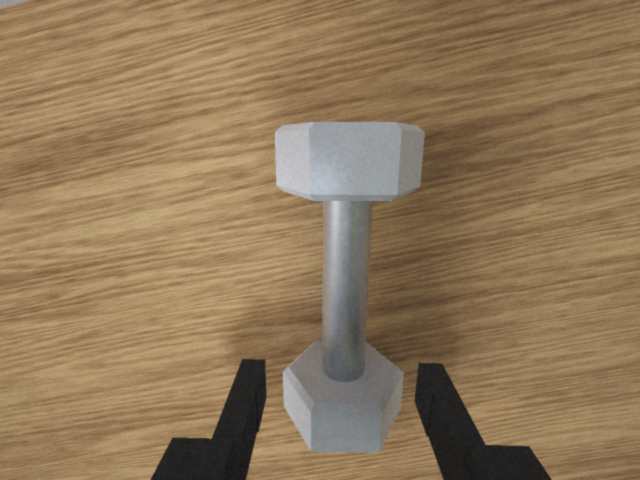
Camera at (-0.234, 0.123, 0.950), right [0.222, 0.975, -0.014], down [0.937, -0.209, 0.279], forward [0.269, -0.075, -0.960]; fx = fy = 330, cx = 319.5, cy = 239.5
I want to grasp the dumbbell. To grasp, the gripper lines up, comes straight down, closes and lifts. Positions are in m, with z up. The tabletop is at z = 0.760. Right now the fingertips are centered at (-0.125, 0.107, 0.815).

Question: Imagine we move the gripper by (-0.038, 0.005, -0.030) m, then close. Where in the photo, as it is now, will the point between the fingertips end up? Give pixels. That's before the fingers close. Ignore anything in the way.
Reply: (333, 281)

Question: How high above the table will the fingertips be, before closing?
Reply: 0.026 m

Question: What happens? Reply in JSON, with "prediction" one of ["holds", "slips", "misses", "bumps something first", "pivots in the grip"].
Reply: {"prediction": "holds"}
